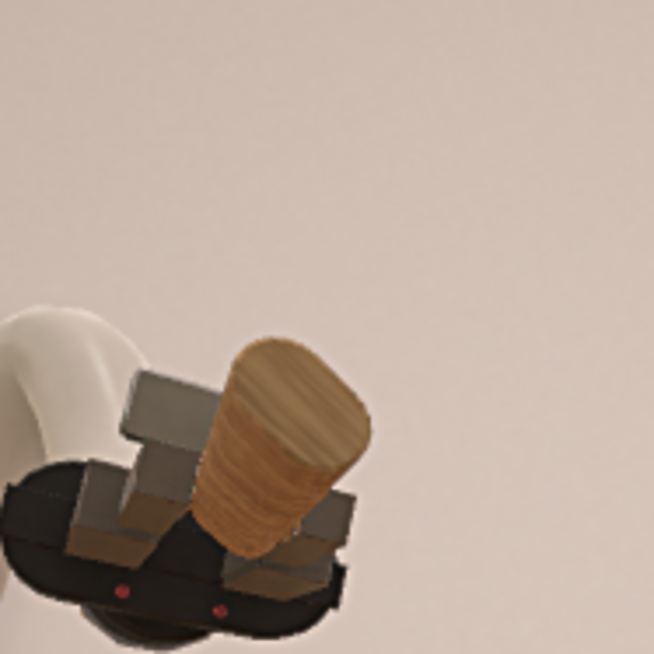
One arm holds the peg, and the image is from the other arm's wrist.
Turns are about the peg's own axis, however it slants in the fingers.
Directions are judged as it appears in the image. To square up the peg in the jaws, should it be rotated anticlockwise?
yes
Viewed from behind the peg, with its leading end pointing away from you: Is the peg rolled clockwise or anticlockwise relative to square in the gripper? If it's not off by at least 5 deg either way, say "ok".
anticlockwise
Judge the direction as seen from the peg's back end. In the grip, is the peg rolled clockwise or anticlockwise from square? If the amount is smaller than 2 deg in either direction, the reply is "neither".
anticlockwise
